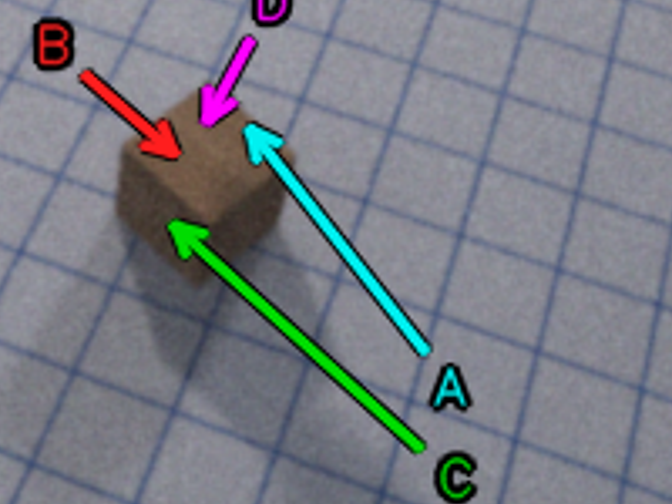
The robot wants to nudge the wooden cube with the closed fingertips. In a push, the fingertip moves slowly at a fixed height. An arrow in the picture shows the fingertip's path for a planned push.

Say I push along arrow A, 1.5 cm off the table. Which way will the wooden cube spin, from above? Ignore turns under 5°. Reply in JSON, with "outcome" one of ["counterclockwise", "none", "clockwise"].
{"outcome": "counterclockwise"}
